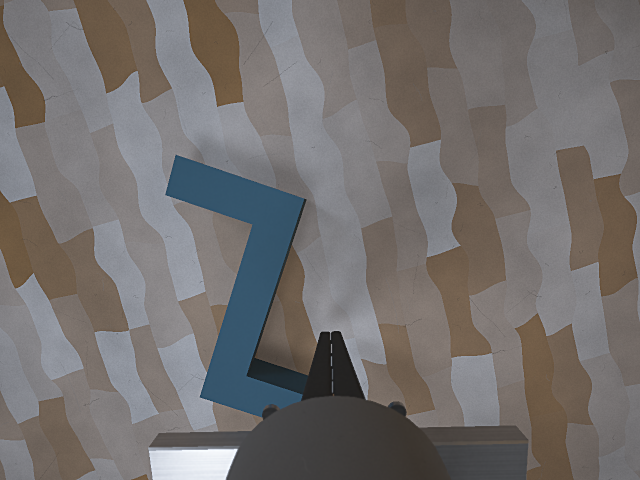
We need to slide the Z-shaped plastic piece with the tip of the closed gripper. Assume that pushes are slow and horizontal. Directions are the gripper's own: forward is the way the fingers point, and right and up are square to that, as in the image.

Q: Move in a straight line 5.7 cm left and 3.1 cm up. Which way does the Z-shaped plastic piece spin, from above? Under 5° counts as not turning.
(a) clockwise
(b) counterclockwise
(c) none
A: c

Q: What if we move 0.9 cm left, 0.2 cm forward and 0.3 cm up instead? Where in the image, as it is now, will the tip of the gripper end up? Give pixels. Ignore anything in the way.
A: (315, 332)

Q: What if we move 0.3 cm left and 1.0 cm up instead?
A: (325, 322)

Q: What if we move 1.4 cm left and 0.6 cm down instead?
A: (308, 348)

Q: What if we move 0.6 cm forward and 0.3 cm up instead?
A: (330, 329)

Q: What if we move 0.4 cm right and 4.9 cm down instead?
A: (340, 415)

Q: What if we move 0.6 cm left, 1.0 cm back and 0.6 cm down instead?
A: (321, 358)

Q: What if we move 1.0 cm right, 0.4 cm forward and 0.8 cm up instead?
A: (347, 321)
